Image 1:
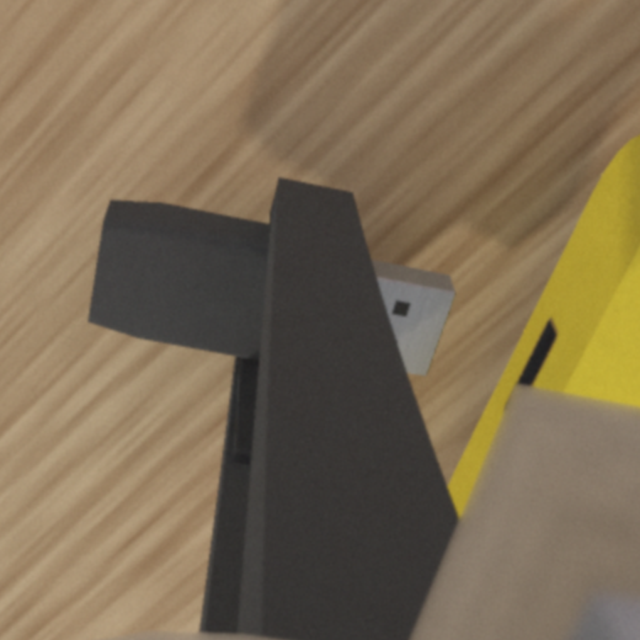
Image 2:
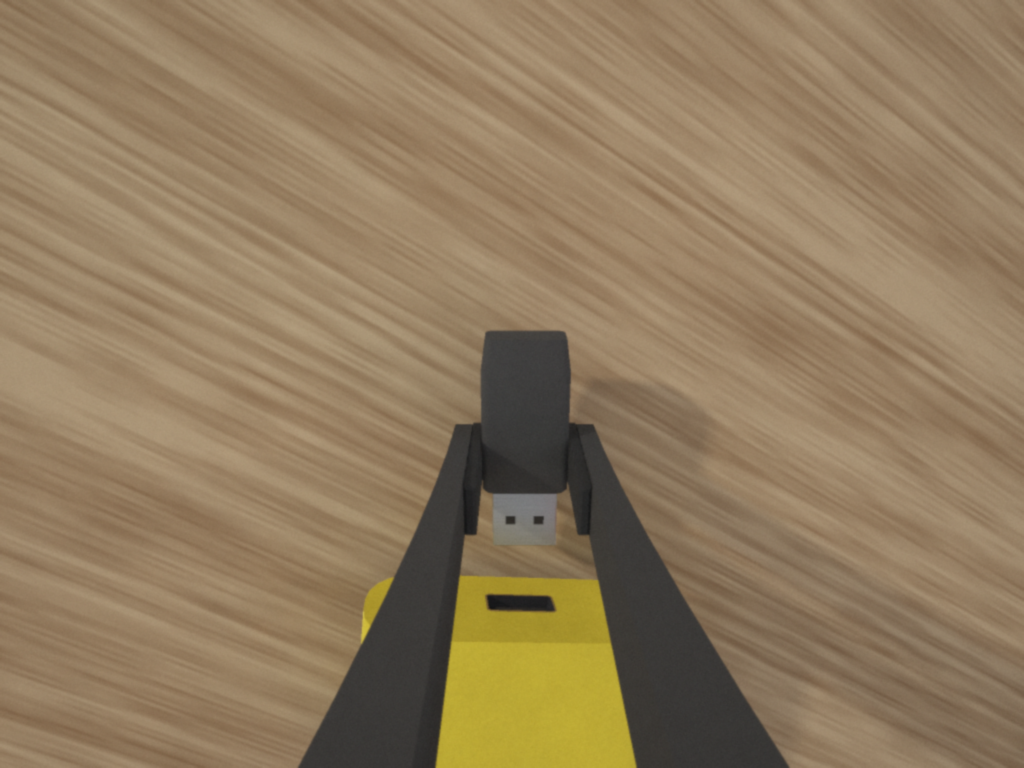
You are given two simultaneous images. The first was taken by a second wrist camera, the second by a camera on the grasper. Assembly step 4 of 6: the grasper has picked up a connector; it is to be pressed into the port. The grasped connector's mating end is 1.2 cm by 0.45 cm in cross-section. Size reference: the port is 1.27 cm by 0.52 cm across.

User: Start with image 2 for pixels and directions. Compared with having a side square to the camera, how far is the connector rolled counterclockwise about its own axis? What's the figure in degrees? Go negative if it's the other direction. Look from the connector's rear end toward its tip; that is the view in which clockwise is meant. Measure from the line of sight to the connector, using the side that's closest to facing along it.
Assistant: 1

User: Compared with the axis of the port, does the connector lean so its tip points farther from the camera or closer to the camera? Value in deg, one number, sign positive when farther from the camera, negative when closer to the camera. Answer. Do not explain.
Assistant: 9

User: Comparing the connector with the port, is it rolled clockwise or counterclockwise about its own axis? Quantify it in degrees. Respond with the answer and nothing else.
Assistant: 7 degrees clockwise

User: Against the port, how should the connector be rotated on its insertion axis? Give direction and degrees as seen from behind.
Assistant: Anticlockwise 7°

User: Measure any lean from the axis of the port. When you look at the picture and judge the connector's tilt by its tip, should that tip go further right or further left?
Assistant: The tip should go further left.

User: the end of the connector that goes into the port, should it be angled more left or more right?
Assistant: left

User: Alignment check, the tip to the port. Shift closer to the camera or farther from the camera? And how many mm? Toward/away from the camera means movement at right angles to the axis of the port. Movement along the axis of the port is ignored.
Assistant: 4.1 mm closer

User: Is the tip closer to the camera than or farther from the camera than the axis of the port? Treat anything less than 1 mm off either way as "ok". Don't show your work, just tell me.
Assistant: farther
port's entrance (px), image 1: [529, 373]
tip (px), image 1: [439, 326]
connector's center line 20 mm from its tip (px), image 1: [275, 295]
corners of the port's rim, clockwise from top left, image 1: [549, 318], [557, 335], [509, 429], [504, 408]
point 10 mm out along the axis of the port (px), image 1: [449, 344]
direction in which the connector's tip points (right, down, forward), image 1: [0.98, 0.19, 0.10]
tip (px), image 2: [524, 539]
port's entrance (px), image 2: [520, 603]
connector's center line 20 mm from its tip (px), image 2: [524, 445]
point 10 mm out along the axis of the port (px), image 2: [526, 554]
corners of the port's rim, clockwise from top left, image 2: [486, 594], [550, 596], [555, 611], [488, 610]
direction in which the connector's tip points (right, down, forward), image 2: [0.00, 0.94, 0.33]
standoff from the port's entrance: 11.1 mm
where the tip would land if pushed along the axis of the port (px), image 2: [517, 591]
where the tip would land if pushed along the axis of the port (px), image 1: [525, 358]

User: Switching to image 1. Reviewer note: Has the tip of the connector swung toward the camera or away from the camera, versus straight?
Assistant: The tip has swung 4° away from the camera.
